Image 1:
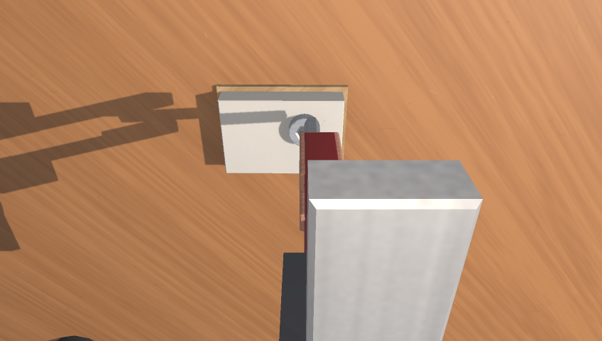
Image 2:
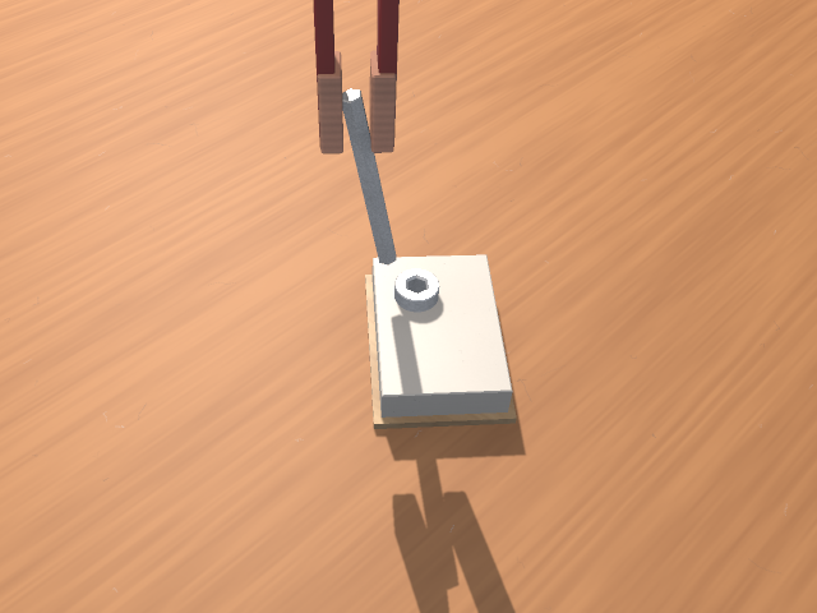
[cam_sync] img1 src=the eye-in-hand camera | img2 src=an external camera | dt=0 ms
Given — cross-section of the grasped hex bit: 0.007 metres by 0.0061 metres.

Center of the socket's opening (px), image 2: (417, 284)
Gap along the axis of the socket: 10 mm
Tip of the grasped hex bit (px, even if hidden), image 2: (387, 258)
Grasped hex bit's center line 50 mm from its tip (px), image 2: (362, 147)
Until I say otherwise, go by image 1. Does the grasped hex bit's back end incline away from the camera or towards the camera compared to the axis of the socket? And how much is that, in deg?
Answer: Towards, 10.2°
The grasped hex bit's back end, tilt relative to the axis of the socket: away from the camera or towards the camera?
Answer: Towards
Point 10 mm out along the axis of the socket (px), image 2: (418, 264)
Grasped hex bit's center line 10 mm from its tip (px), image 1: (312, 129)
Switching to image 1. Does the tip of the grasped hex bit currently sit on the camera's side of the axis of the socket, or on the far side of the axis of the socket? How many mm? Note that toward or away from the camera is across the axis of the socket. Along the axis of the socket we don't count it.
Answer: Camera's side, 10 mm
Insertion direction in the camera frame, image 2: [-0.04, 0.66, 0.75]
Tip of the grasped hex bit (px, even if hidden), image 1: (311, 123)
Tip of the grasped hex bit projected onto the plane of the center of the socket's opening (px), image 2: (387, 277)
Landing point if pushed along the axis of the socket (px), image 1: (311, 114)
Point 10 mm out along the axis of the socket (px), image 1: (304, 142)
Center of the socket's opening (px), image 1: (304, 133)
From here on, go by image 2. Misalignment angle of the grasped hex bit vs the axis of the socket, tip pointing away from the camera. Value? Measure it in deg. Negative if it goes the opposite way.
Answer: 1.0
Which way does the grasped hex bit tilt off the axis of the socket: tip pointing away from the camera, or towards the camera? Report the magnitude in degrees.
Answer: Away, 1.0°
